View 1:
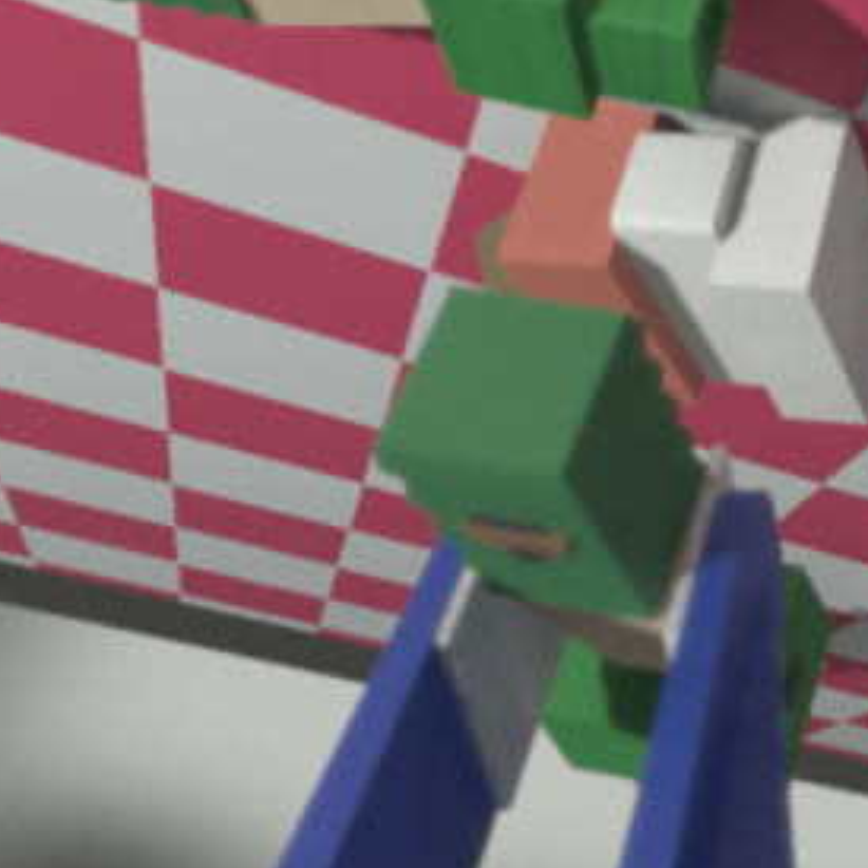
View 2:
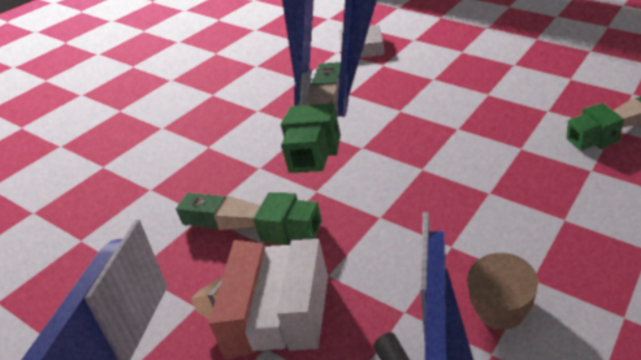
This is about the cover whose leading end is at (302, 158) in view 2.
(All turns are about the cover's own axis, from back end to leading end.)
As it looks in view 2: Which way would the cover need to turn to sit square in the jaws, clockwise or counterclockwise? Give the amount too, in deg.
clockwise, 11 degrees
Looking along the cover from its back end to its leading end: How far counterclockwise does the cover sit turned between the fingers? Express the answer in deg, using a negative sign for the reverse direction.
-11
